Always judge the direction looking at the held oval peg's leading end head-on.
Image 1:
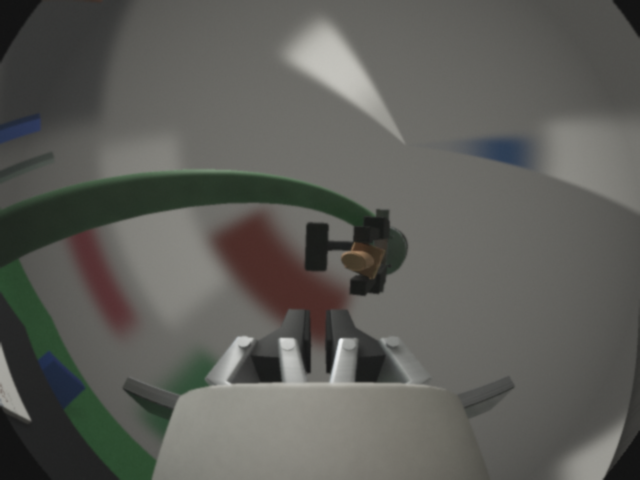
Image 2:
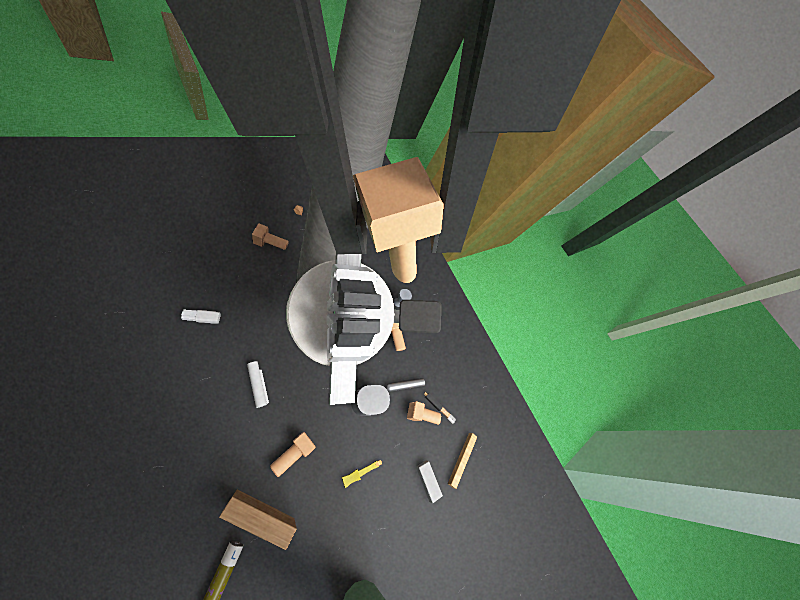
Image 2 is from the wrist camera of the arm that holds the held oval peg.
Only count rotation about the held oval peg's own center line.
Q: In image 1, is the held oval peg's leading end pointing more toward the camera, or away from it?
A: toward

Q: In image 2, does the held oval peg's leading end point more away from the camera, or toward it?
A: away

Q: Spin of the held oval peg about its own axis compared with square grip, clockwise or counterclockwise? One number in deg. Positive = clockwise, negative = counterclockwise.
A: 17

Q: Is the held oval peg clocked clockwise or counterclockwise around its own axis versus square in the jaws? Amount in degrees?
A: clockwise, 17°
